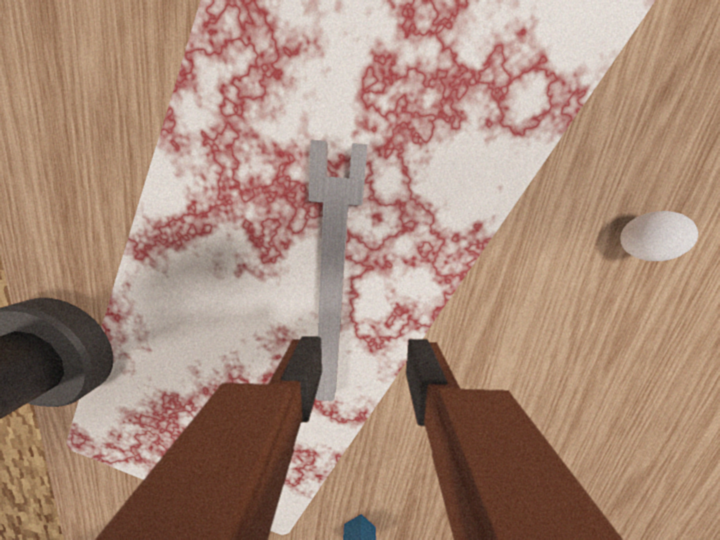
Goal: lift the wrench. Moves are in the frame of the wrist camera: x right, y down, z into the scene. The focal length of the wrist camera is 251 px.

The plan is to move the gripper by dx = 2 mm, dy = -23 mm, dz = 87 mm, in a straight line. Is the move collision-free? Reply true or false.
false

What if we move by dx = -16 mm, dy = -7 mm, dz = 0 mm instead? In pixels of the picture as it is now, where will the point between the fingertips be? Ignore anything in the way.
(326, 338)

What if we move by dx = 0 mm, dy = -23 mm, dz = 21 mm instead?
(363, 297)
